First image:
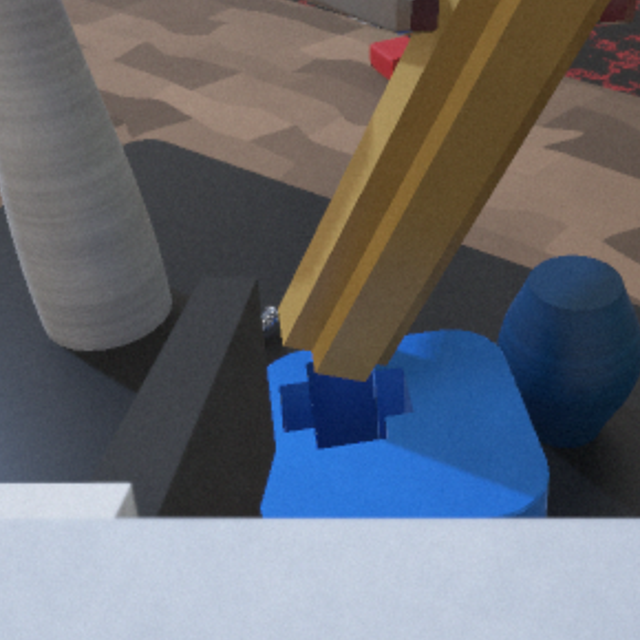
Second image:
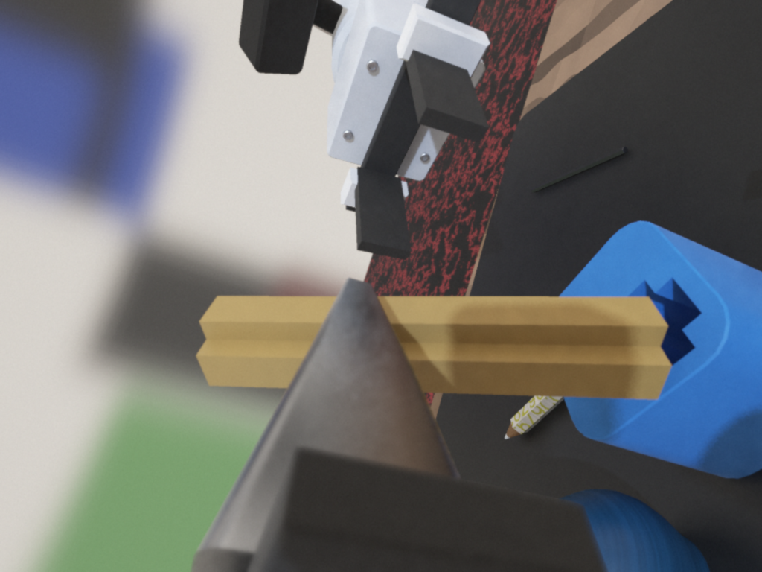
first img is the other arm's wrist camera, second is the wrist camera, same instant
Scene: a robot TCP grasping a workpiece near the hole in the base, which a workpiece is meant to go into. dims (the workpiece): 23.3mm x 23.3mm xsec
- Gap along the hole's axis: 0.008 m
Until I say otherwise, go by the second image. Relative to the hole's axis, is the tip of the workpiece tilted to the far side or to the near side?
Near side
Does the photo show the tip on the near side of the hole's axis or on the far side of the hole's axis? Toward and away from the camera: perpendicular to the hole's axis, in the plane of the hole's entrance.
Near side
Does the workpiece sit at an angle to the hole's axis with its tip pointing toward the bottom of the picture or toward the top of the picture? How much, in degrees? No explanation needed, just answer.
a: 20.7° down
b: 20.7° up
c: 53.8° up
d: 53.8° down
b
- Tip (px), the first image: (332, 337)
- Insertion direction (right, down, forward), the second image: [0.92, 0.31, 0.22]
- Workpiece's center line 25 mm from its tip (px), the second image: (540, 346)
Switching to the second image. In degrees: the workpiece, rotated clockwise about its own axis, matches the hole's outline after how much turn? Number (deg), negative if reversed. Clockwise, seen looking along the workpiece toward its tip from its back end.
2.6
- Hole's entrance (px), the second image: (647, 328)
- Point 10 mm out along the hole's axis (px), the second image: (618, 317)
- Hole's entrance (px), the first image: (345, 398)
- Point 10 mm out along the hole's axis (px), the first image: (340, 362)
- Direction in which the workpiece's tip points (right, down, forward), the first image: [-0.45, 0.70, 0.55]
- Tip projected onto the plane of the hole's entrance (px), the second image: (669, 356)
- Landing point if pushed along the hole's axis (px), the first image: (336, 365)
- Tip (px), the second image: (644, 347)
